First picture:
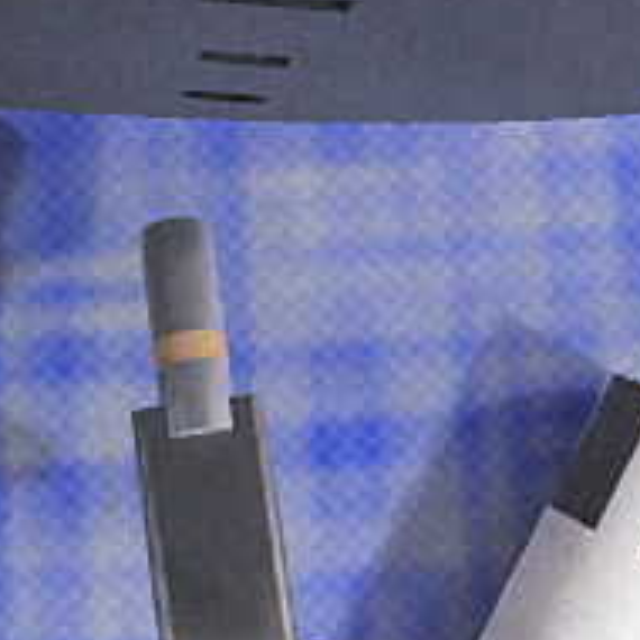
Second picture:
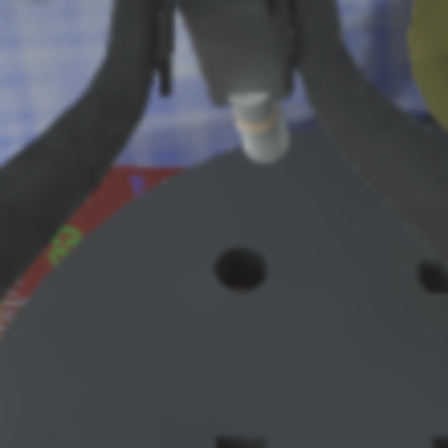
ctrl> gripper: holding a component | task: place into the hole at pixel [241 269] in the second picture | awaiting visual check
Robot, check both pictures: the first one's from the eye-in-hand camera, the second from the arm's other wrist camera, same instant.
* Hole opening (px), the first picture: (223, 97)
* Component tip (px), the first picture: (173, 231)
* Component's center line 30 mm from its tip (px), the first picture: (216, 547)
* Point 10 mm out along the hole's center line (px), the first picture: (215, 211)
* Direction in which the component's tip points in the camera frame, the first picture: [-0.15, -0.88, 0.44]
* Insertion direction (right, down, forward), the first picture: [0.07, -0.99, 0.08]
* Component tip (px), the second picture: (266, 141)
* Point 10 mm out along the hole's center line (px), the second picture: (244, 218)
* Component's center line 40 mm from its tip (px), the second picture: (228, 13)
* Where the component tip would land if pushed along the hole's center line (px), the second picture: (261, 198)
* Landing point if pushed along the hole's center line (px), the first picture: (183, 107)
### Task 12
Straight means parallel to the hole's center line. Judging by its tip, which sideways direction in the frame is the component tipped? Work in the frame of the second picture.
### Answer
Right
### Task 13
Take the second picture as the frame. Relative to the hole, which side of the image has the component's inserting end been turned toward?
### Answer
Right
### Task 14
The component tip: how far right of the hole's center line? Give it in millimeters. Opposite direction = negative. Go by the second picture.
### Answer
2.2
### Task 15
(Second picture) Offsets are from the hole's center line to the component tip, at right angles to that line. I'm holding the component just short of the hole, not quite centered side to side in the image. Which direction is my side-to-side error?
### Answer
Rightward.
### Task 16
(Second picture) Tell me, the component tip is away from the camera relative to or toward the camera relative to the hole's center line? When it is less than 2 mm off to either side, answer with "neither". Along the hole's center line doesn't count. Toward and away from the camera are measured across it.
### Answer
Away
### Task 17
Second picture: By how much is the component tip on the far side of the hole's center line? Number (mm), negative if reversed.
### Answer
13.1
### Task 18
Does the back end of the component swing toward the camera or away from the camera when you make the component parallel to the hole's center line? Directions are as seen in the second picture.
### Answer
Away
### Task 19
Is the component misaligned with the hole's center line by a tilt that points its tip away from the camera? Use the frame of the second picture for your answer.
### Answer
Yes
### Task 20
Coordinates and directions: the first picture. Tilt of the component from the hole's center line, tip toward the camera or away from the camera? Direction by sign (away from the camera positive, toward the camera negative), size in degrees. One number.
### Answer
23
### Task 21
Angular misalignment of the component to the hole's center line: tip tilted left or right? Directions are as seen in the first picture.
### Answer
Left
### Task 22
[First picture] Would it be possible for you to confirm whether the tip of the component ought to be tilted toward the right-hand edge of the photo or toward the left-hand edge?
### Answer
It ought to be tilted toward the right-hand edge.
